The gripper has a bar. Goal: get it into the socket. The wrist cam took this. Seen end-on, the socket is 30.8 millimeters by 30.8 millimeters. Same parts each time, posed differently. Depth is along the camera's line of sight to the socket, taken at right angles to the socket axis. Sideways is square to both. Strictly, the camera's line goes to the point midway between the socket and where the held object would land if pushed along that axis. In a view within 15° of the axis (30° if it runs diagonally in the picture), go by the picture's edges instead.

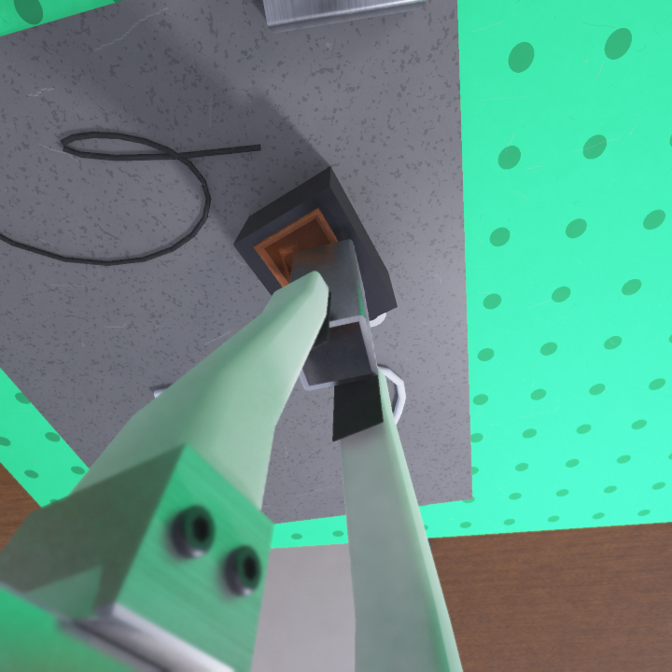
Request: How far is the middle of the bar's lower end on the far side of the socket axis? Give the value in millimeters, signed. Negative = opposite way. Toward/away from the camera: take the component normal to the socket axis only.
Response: 2
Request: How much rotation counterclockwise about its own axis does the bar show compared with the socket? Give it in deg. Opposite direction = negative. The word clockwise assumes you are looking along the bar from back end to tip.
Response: -16
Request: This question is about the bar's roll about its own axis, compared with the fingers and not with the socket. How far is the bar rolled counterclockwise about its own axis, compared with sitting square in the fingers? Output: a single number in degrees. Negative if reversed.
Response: -16
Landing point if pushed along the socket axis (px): [329, 267]

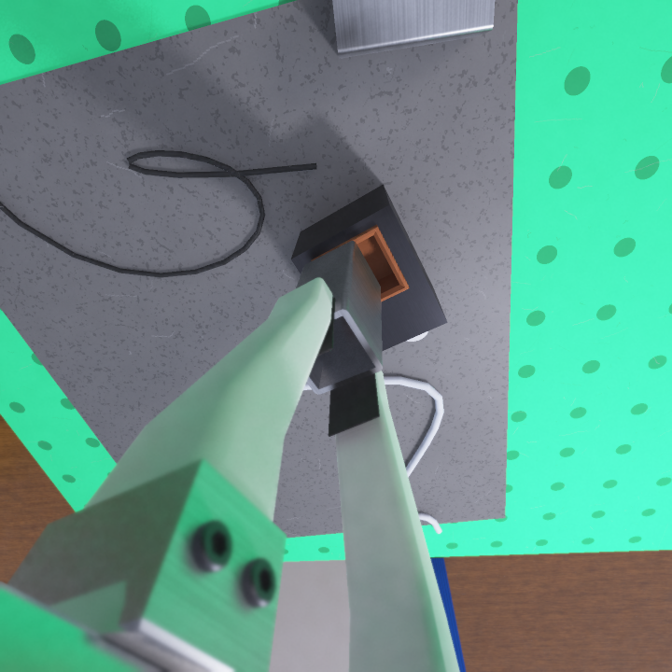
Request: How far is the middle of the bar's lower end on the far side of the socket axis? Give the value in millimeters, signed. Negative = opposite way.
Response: -2
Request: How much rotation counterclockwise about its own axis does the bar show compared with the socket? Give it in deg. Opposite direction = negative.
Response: 0
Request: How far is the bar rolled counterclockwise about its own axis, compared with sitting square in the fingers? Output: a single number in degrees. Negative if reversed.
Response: 0
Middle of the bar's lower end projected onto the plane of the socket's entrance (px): [342, 272]

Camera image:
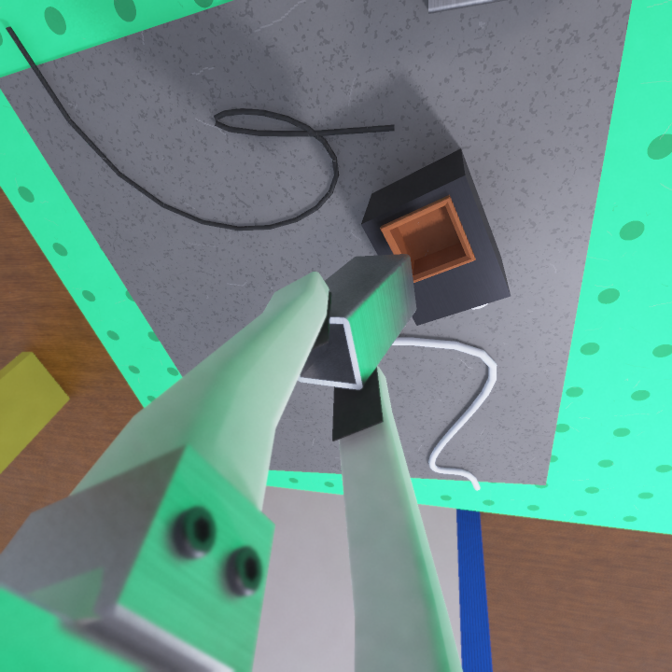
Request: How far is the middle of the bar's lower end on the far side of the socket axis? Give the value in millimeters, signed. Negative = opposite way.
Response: 8
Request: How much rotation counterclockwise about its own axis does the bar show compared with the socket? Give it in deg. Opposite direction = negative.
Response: -15
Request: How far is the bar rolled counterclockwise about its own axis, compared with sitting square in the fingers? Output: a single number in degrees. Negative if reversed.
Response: -15
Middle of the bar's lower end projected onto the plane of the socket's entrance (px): [390, 254]

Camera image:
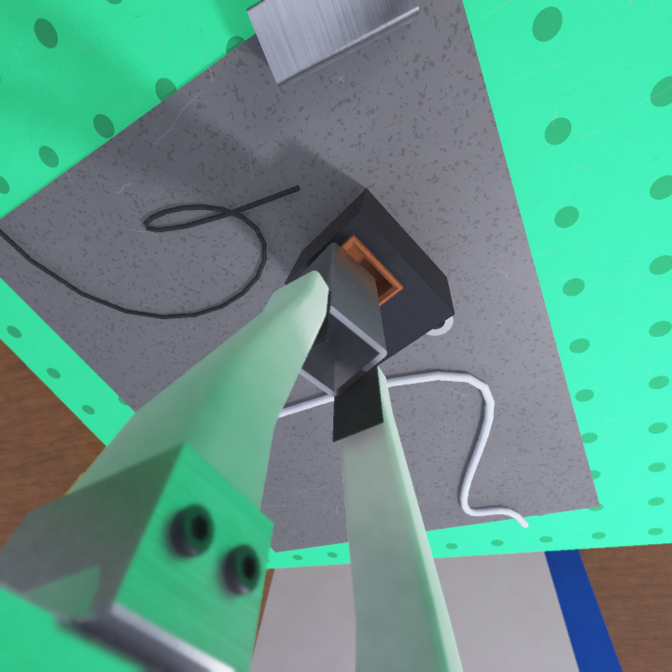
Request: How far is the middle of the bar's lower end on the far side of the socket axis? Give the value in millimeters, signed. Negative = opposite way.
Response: -3
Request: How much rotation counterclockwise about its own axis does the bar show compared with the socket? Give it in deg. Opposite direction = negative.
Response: 2
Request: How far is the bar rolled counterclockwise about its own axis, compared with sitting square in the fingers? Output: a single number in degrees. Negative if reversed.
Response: 18
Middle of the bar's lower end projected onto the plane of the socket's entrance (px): [337, 275]

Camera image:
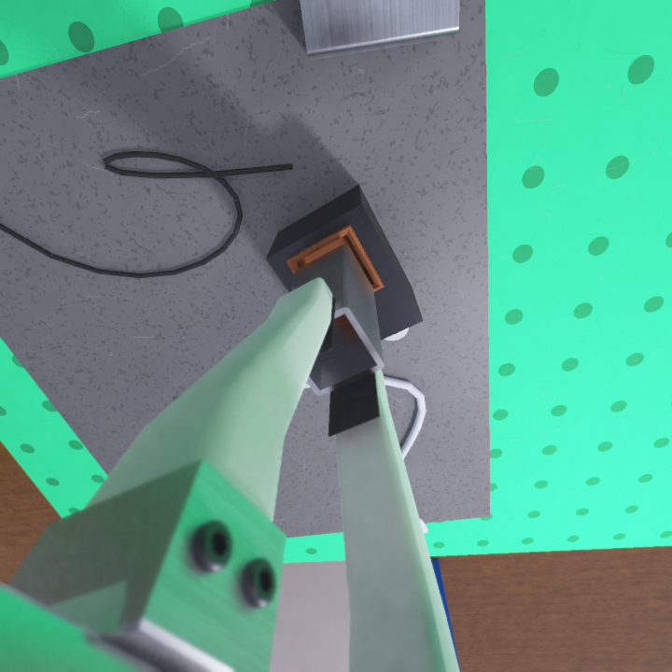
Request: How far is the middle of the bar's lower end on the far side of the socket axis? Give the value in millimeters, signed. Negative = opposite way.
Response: 0
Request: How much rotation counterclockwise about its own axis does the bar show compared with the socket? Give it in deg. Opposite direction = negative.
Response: 0
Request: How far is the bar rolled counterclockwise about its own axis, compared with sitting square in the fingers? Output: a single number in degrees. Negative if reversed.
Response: 0
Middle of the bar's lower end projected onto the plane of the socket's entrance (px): [335, 274]

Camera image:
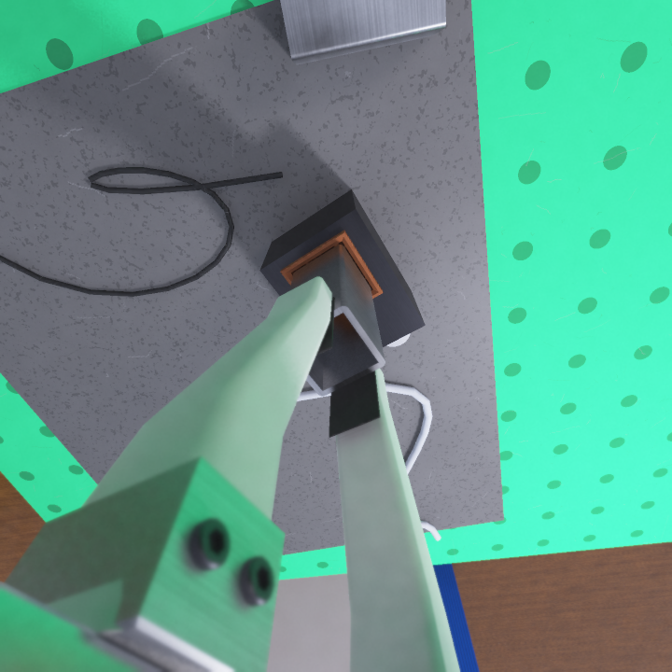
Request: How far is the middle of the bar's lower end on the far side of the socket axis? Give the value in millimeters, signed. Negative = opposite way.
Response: 0
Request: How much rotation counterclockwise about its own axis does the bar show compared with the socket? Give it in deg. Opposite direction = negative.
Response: 0
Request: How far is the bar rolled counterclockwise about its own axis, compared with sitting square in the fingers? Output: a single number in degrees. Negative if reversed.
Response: 3
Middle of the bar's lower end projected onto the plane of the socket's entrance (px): [332, 282]

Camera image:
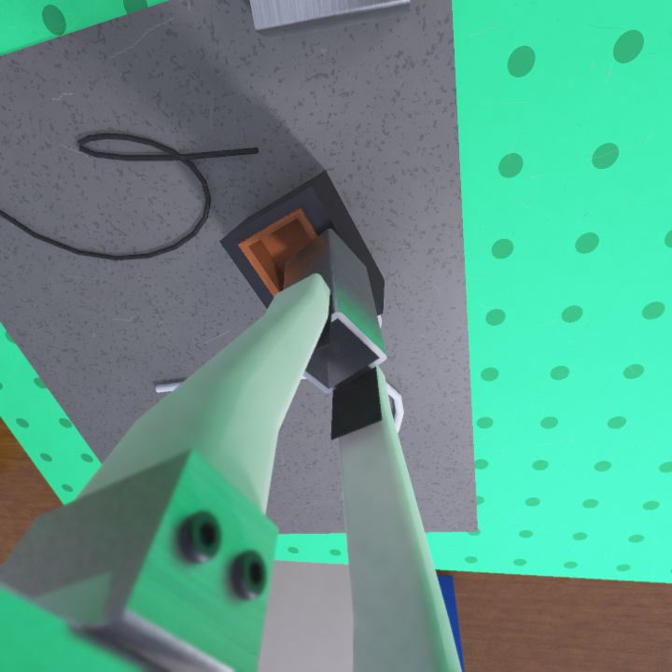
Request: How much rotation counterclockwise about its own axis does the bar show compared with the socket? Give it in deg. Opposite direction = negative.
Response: 9
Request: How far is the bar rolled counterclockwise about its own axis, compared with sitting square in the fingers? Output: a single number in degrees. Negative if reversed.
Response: 10
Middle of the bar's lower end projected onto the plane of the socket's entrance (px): [327, 263]

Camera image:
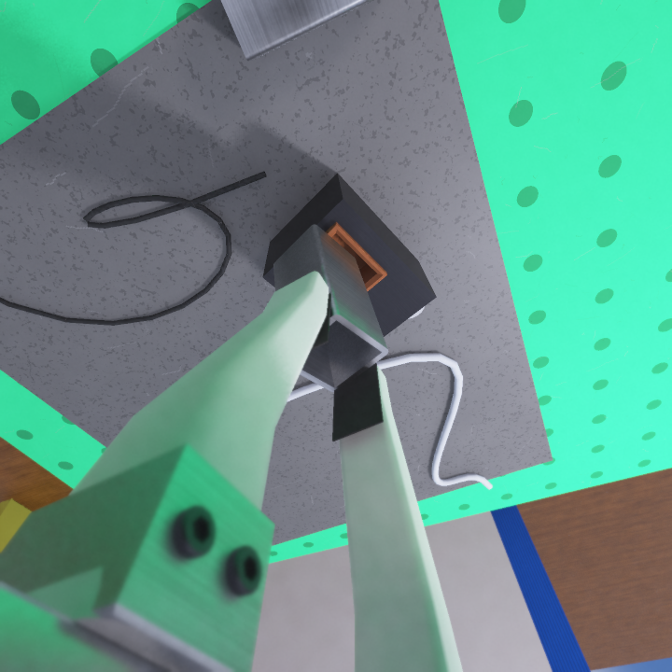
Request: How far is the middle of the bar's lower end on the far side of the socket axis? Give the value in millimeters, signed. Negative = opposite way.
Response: -9
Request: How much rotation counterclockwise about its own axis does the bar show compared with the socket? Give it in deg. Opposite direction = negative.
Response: 1
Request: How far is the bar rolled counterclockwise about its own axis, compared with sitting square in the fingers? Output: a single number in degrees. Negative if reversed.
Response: 15
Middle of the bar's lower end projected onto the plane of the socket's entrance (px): [314, 260]
